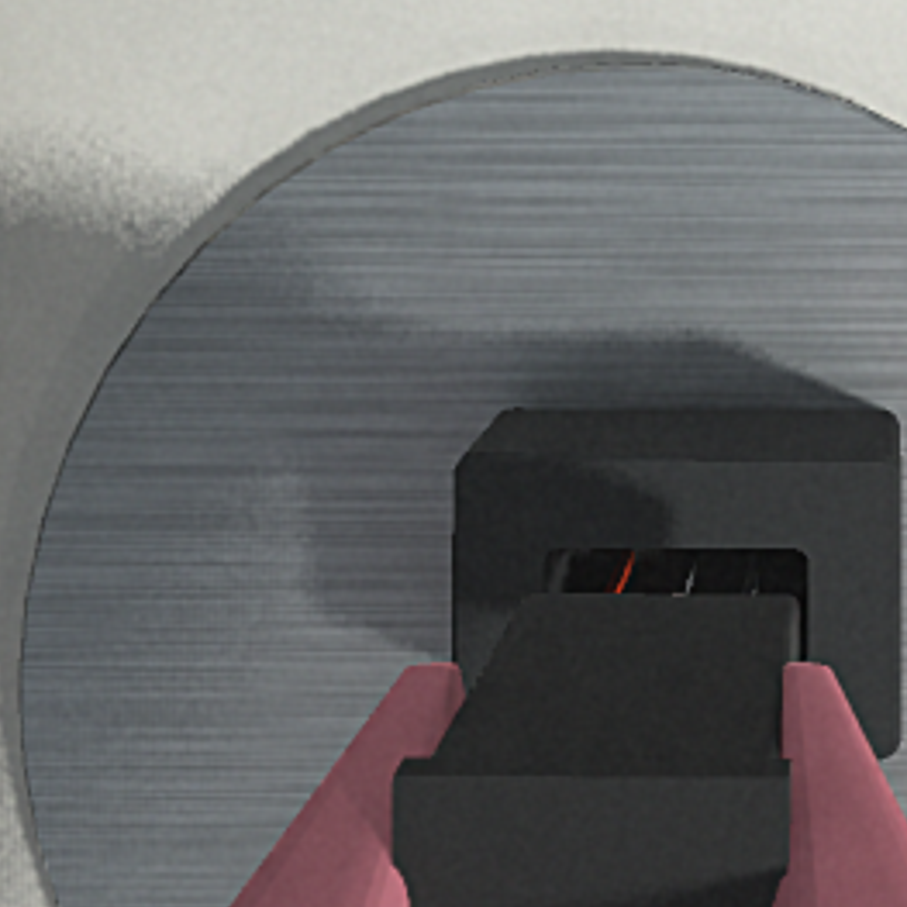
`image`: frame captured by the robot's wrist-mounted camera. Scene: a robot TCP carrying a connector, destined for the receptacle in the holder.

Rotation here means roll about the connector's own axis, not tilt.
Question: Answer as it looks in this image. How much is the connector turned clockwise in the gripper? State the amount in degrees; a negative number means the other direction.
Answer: 0
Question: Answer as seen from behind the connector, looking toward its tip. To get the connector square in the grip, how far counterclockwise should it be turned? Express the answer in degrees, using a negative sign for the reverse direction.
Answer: 0
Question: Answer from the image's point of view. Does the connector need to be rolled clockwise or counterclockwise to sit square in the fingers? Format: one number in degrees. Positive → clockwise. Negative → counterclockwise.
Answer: 0
